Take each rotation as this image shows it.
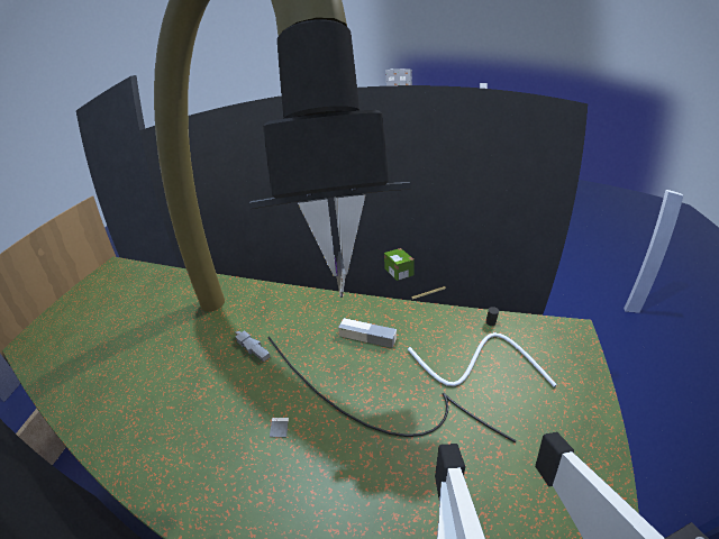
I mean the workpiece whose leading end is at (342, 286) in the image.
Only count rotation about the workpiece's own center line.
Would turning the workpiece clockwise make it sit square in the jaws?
no
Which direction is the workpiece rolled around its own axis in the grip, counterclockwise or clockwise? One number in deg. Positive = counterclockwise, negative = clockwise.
-10.3
